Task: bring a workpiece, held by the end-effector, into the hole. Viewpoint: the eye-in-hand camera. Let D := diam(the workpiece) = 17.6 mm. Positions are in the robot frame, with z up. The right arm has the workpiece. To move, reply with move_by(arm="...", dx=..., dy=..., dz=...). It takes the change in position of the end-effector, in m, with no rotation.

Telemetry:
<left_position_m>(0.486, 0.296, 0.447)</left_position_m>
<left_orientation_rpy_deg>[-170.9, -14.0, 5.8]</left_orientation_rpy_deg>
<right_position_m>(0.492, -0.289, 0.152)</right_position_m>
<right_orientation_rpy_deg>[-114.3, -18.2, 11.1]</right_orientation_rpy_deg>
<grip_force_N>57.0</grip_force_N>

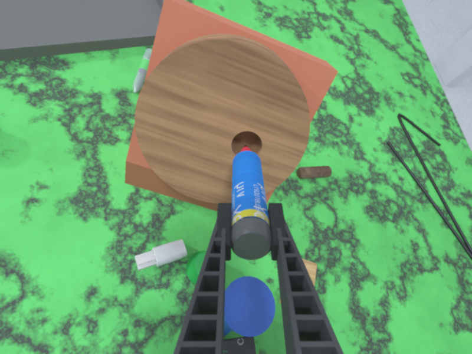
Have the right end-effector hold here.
move_by(arm="right", dx=0.000, dy=0.000, dz=0.000)
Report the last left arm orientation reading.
[-170.9, -14.0, 5.8]
